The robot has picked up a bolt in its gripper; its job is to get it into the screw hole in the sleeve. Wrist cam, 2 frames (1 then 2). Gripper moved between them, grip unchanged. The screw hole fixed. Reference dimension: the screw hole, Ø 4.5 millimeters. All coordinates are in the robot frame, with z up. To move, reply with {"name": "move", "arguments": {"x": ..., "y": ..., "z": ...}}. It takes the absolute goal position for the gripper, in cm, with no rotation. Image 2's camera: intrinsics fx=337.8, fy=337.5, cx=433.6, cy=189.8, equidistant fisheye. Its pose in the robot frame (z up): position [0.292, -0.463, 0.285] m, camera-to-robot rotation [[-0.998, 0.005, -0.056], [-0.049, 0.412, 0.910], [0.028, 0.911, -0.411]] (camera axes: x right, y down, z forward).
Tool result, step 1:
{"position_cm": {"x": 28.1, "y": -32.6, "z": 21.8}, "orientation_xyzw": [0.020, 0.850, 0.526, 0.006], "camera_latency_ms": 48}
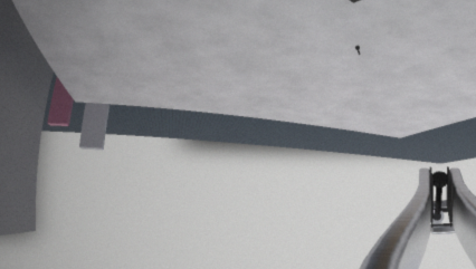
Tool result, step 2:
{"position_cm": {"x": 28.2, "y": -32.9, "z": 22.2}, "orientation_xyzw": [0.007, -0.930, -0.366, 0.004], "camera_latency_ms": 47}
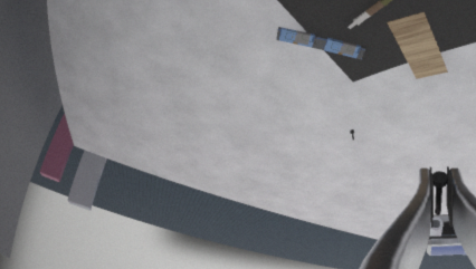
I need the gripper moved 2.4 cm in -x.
{"name": "move", "arguments": {"x": 25.8, "y": -32.9, "z": 22.2}}
